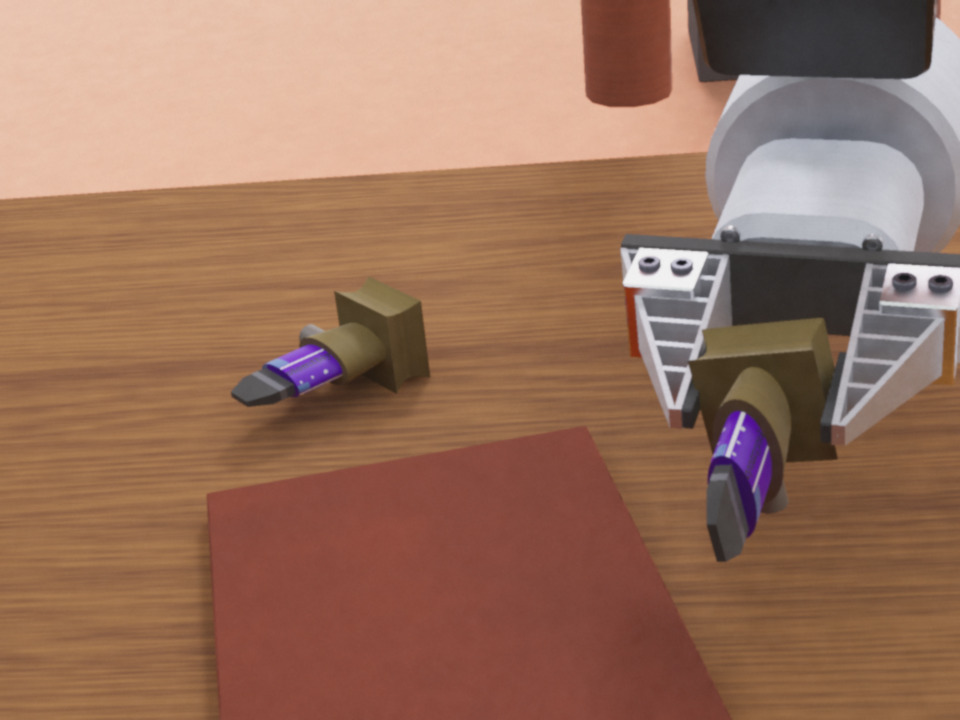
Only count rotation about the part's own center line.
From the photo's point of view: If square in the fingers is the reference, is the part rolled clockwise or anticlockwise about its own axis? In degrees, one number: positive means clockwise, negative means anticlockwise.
-11
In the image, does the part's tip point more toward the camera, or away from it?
toward
